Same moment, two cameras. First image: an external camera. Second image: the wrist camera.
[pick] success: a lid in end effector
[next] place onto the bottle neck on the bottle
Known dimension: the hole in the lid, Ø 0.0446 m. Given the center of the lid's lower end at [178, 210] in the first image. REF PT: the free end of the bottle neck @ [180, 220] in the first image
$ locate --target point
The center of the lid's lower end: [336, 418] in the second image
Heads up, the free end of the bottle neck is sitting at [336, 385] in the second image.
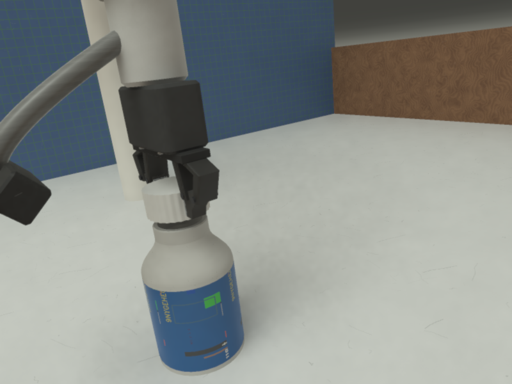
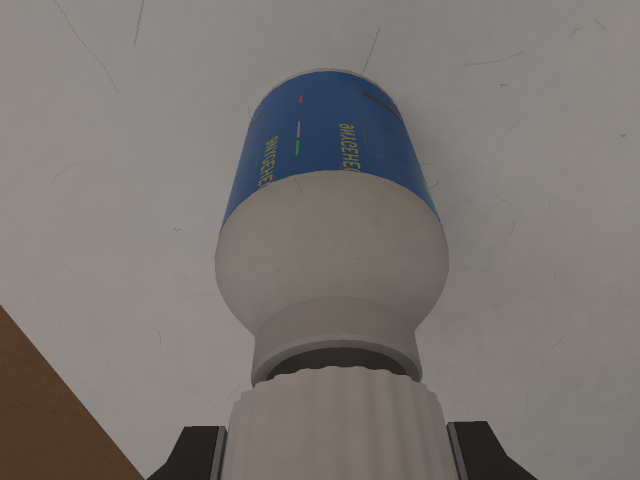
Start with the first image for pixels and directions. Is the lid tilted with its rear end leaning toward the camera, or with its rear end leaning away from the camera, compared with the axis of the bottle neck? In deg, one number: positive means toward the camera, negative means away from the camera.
0
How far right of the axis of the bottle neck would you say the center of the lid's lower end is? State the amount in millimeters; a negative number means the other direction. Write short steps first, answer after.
Leading end at [178, 210], bottle neck at [180, 220]
Gap along the axis ≈ 8.1 mm
Pushed straight on, it lands at [180, 220]
Its miss has a component of 0.6 px right
Scale that way ≈ 1.29 px/mm
Offset = 0.6 / 1.29 = 0.5 mm
Final answer: +0.5
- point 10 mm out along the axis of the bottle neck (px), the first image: [177, 208]
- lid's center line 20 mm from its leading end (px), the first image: [174, 186]
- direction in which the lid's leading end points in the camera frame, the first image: [0.11, 0.94, 0.32]
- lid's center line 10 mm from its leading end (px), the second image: [337, 465]
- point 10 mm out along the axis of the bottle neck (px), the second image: [338, 426]
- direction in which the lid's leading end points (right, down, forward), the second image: [-0.02, -0.68, 0.74]
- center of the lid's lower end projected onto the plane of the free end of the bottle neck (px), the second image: [334, 386]
